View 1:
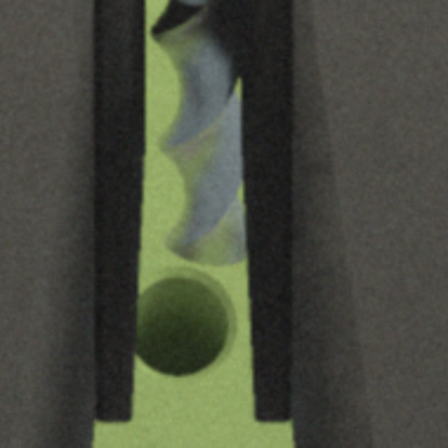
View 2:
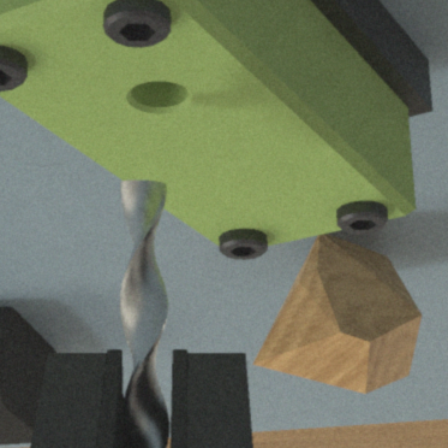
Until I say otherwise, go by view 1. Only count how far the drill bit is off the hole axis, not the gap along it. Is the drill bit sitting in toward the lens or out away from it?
out
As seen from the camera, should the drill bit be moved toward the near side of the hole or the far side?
near
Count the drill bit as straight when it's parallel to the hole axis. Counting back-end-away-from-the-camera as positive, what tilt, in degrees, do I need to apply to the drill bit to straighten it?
-4.4 degrees
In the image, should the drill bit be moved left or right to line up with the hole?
Left
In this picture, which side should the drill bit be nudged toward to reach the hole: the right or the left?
It should be nudged toward the left.
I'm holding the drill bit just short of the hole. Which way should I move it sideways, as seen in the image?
Left.
